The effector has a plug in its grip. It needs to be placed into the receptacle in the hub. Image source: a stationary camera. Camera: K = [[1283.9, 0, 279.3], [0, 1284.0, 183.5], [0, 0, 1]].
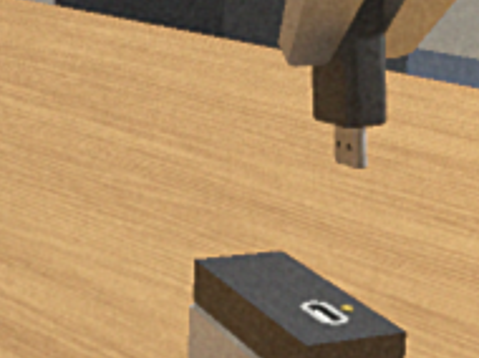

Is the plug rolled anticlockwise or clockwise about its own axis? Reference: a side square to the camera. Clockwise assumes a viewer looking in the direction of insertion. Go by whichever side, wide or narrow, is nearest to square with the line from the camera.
Anticlockwise
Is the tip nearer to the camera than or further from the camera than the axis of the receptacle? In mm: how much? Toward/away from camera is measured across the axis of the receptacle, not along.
0.7 mm nearer
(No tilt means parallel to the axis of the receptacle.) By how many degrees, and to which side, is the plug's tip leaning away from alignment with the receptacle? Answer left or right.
5 degrees, right
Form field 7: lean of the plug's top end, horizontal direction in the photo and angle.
Left, 5°
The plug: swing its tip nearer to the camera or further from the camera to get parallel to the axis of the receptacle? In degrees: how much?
2° further
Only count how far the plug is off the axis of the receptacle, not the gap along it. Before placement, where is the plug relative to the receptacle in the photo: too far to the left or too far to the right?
It's too far to the right.
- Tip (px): [351, 165]
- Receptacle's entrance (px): [324, 312]
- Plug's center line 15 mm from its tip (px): [347, 72]
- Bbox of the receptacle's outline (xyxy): [307, 304, 341, 321]
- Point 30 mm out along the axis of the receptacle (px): [334, 136]
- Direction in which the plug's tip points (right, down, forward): [0.04, 0.98, 0.20]
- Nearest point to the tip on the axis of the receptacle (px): [332, 163]
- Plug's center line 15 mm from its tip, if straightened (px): [356, 72]
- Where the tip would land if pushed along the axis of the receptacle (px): [342, 315]
